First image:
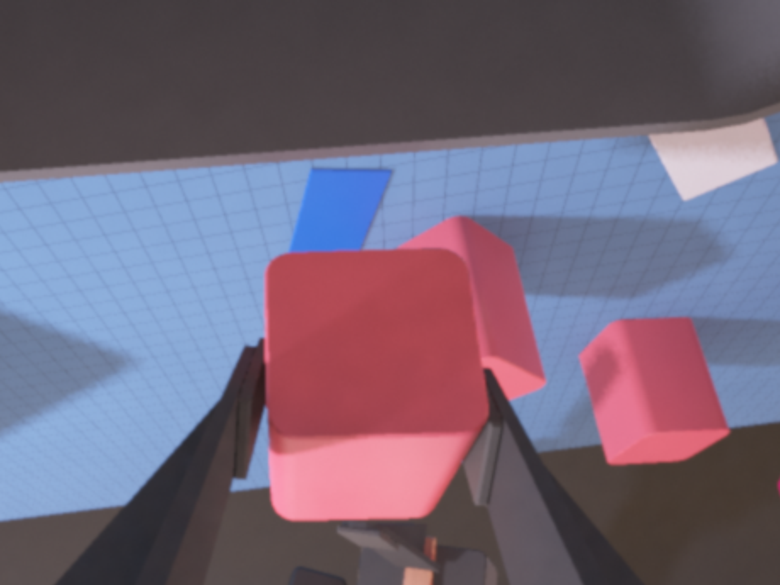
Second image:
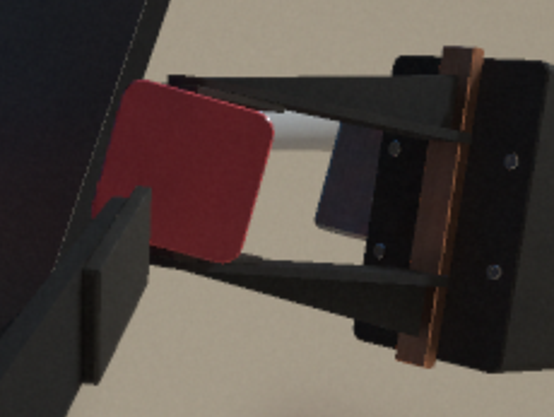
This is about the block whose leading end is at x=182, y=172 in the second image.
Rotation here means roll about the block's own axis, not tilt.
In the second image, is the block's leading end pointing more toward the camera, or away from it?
Toward
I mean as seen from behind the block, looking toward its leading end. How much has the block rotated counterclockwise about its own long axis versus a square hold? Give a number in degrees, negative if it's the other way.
8
